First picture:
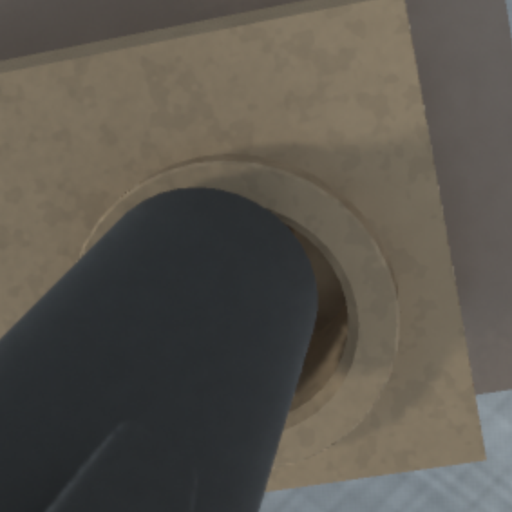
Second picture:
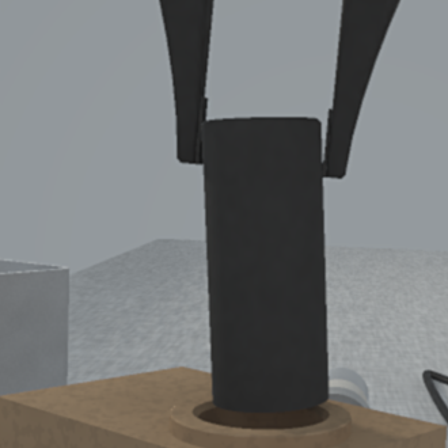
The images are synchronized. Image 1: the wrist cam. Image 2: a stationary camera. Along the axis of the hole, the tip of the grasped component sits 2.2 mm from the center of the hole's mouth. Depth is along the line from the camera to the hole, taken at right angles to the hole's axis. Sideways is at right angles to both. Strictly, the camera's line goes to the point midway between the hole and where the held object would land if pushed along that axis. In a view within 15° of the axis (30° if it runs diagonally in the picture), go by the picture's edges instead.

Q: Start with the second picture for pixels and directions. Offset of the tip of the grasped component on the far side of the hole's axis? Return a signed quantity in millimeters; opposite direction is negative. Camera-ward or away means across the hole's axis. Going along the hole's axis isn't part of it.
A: 5.2

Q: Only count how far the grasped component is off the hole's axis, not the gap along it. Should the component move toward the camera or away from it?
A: toward

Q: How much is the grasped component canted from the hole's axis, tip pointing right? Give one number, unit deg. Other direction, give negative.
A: 4
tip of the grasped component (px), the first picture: [205, 294]
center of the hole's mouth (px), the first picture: [232, 324]
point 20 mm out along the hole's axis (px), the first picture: [198, 398]
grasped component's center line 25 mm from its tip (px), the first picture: [142, 400]
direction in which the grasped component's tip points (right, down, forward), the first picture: [0.10, -0.29, 0.95]
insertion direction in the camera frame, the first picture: [0.05, -0.24, 0.97]
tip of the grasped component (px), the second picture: [271, 398]
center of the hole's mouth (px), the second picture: [261, 412]
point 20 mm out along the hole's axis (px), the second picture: [264, 330]
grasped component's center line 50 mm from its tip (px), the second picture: [264, 195]
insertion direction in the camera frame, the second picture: [-0.05, 0.99, 0.10]
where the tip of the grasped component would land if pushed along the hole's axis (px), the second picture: [270, 407]
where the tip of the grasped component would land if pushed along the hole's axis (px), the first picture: [209, 288]
